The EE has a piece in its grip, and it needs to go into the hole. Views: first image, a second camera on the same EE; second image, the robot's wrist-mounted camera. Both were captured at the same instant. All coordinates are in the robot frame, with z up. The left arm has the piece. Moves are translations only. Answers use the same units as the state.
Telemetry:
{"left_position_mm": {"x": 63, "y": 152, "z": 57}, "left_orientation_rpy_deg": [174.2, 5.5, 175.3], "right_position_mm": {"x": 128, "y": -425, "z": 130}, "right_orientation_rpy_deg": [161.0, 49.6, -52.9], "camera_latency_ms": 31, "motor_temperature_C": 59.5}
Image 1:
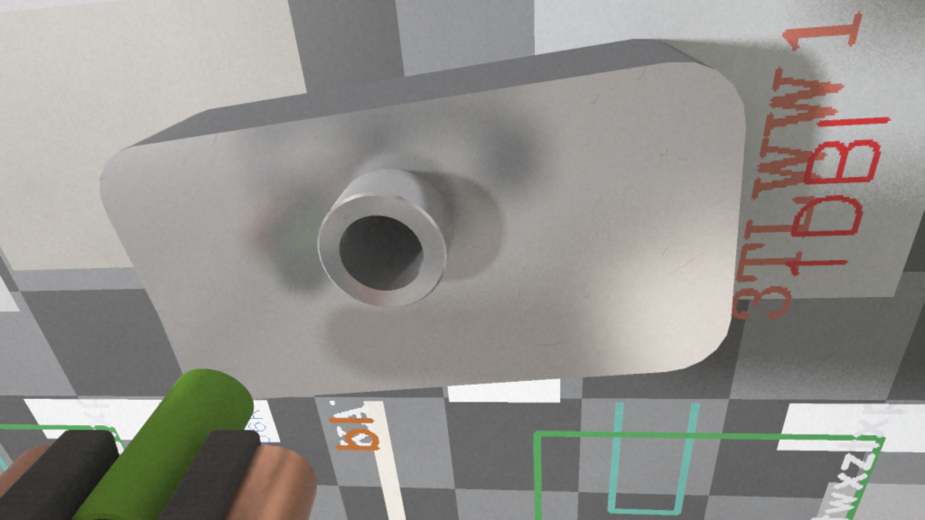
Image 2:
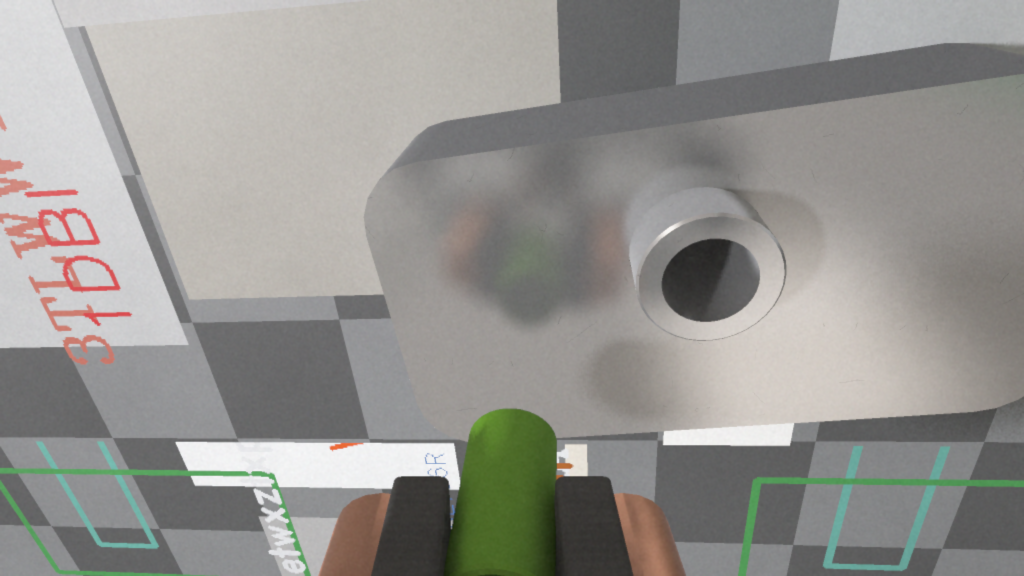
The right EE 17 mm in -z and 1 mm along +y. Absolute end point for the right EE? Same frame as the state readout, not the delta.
{"x": 128, "y": -424, "z": 113}

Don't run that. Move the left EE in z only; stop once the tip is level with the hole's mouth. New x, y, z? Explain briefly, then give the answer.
Now at {"x": 63, "y": 152, "z": 57}
Move by {"x": 0, "y": 0, "z": -10}
x: 63 + 0 = 63
y: 152 + 0 = 152
z: 57 - 10 = 47
Final answer: {"x": 63, "y": 152, "z": 47}
